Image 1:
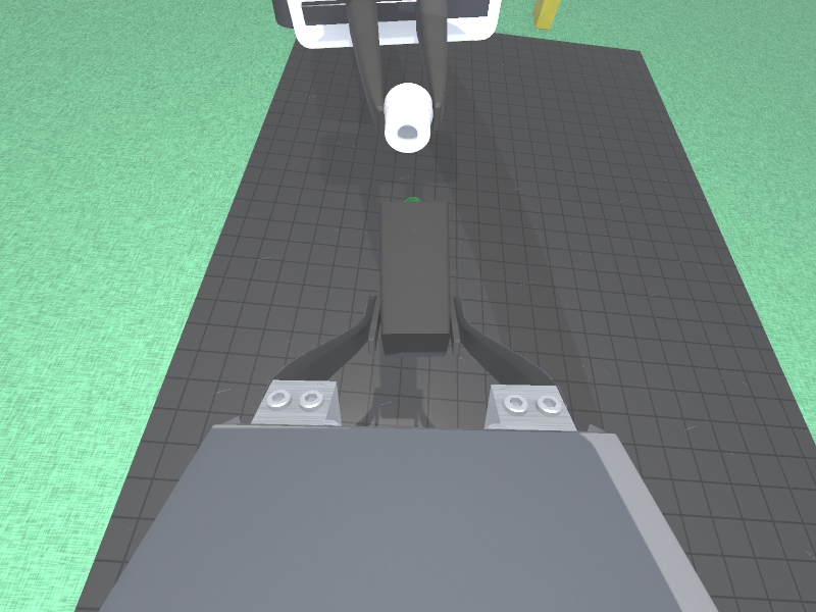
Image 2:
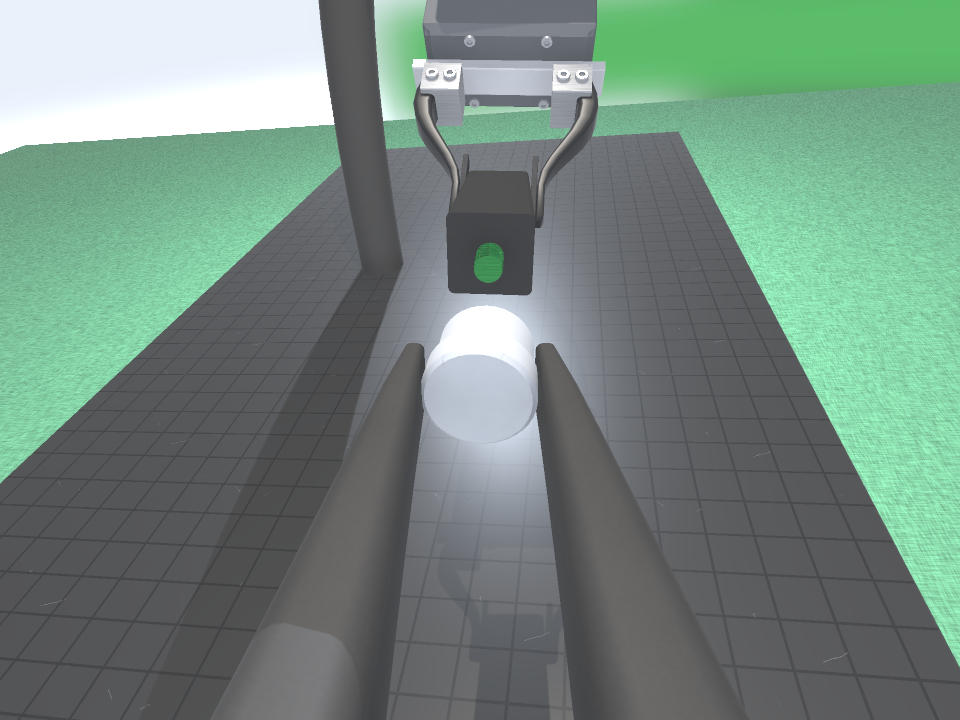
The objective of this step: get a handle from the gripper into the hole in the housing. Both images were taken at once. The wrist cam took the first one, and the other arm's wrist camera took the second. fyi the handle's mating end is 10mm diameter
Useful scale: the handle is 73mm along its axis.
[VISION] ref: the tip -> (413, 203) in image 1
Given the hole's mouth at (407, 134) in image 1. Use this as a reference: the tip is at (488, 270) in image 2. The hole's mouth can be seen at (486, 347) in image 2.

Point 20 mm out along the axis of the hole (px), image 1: (406, 160)
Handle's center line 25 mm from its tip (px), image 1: (413, 246)
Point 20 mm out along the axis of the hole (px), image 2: (492, 312)
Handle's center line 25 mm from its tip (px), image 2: (492, 242)
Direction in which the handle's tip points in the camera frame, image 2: [-0.07, 0.54, -0.84]
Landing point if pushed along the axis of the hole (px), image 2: (472, 346)
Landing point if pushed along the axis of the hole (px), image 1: (414, 134)
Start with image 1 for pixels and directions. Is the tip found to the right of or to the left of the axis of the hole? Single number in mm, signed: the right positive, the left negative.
4
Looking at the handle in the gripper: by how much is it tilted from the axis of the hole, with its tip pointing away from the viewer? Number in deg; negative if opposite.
0.0
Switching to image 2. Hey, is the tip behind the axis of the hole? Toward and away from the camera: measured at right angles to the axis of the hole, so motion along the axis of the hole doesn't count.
Yes
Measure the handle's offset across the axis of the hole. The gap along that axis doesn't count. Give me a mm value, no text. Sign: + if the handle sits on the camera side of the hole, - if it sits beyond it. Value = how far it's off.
-1
